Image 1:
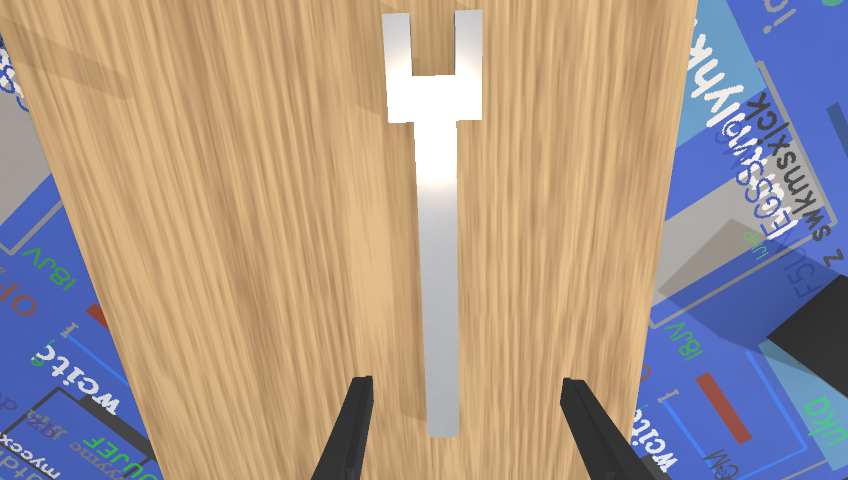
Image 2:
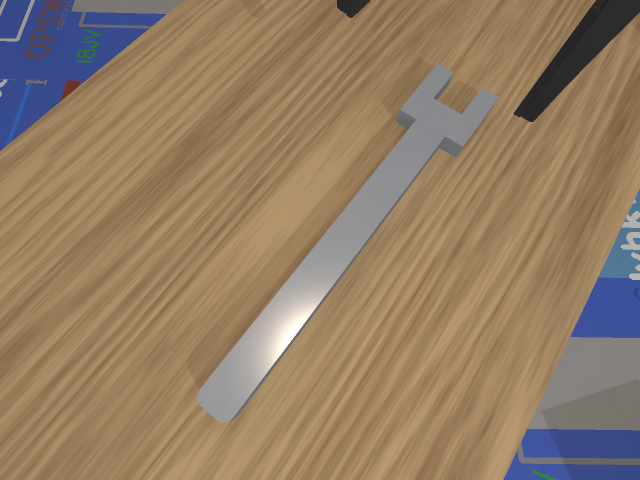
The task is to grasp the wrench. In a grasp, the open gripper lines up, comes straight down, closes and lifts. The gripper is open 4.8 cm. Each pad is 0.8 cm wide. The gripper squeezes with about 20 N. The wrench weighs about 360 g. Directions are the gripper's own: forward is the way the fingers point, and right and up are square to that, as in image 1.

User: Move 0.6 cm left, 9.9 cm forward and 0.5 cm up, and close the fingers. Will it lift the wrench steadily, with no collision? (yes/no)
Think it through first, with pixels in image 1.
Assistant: Open fingertips: (386, 237) and (487, 238)
Their height above the table: 0.7 cm
Way in: clear.
The fingers overlap it by 0.3 cm from their tips.
Width at the pads: 1.7 cm
Once gripped, the pads press on it head-on.
Weight: about 360 g
Center of mass: (438, 241), 0.3 cm horizontally from the middle of where it's gripped
The pads can hold that.
Answer: yes

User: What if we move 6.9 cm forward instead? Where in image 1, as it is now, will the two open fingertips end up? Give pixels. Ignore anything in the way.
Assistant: (394, 274) and (511, 275)

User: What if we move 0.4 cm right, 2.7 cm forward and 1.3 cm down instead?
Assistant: (398, 365) and (545, 367)

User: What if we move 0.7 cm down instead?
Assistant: (374, 409) and (557, 411)

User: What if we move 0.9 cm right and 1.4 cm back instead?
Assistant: (406, 430) and (620, 432)

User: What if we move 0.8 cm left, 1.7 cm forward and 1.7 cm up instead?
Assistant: (351, 297) and (522, 299)

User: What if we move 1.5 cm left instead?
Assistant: (316, 387) and (503, 389)
